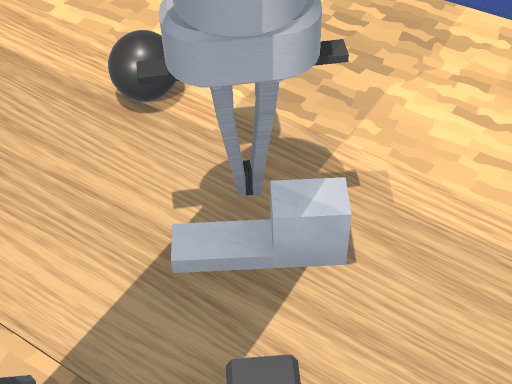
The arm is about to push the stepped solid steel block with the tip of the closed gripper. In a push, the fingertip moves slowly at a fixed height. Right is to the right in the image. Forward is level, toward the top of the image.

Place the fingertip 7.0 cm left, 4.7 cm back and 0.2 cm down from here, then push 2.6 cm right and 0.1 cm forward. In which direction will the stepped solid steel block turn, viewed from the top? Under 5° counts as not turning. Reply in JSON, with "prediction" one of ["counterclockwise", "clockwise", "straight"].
{"prediction": "straight"}
